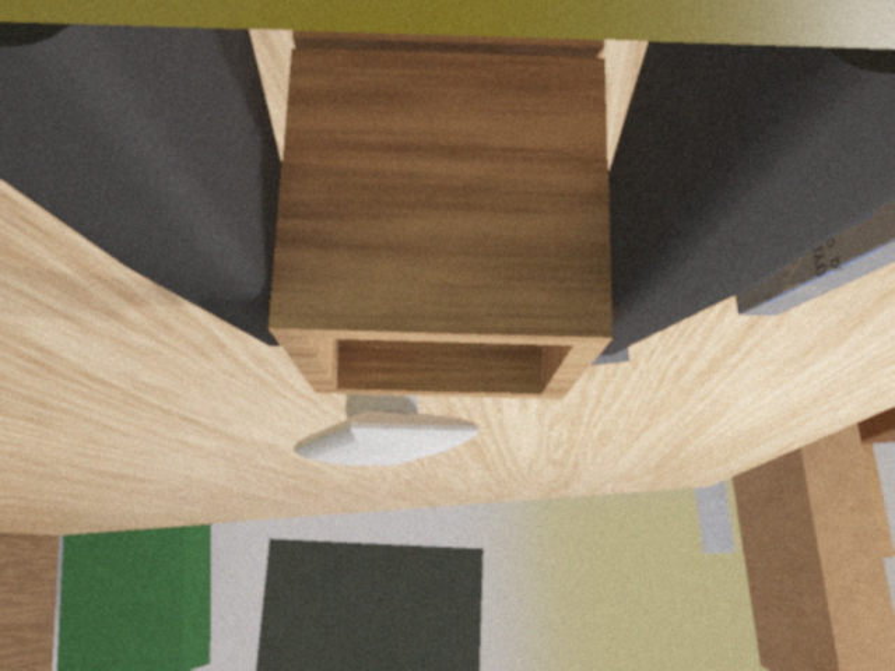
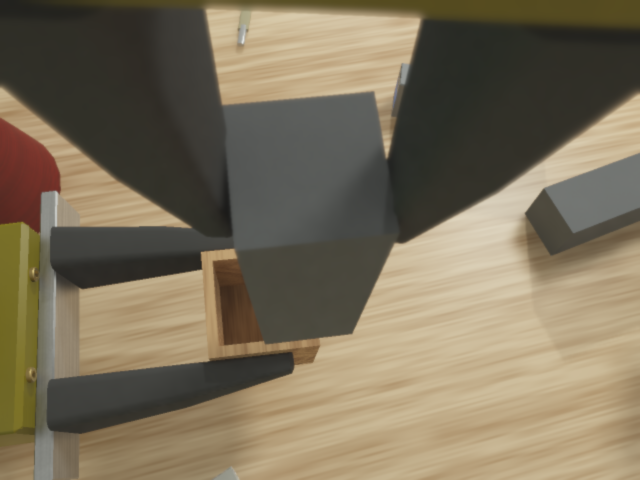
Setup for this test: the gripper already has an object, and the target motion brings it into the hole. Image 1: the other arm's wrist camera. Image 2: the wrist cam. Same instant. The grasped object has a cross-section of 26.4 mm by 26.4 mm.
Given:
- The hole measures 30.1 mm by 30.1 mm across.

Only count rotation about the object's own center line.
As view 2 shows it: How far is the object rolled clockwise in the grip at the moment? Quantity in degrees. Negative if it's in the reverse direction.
-9

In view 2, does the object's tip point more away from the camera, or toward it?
away
